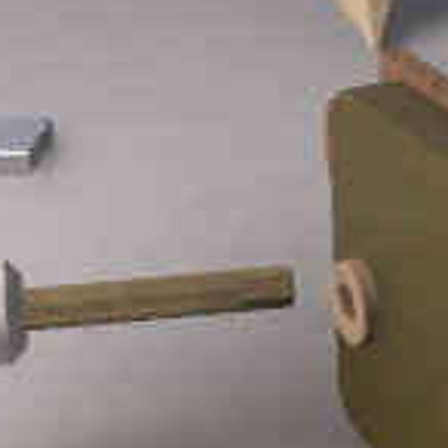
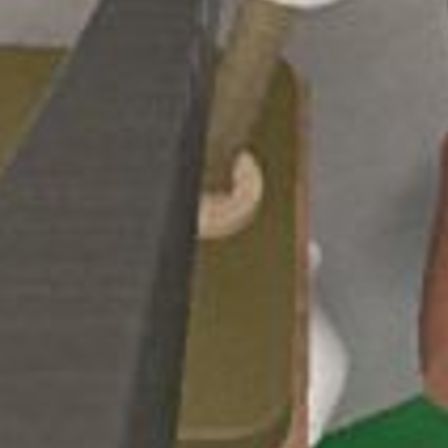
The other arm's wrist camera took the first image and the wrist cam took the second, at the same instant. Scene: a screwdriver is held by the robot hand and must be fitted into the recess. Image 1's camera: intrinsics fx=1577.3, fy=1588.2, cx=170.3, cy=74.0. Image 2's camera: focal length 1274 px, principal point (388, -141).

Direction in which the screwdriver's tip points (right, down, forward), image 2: [-0.30, 0.71, 0.63]
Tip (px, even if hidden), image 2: (206, 175)
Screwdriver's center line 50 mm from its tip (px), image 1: (36, 308)
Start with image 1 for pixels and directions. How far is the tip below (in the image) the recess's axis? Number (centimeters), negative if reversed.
-0.58
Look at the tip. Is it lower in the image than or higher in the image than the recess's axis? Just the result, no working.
Higher
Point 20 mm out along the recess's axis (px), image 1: (252, 325)
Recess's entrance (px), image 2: (212, 181)
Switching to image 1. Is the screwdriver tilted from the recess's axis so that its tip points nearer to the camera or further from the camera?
Nearer
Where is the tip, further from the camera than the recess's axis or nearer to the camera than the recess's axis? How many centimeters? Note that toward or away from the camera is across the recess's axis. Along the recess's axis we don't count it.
Nearer, 0.34 cm
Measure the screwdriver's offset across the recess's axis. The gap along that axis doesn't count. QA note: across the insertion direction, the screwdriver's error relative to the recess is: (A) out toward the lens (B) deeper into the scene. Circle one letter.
A
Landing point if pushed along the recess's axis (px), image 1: (345, 274)
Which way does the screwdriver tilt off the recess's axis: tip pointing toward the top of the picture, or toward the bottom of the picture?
Down
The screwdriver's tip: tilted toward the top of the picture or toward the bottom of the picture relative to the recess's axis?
Down
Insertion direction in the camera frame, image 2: [-0.07, 0.75, 0.66]
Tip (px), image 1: (292, 285)
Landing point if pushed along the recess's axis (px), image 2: (208, 215)
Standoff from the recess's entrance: 1.14 cm
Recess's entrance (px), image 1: (345, 304)
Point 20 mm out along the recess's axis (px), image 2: (209, 109)
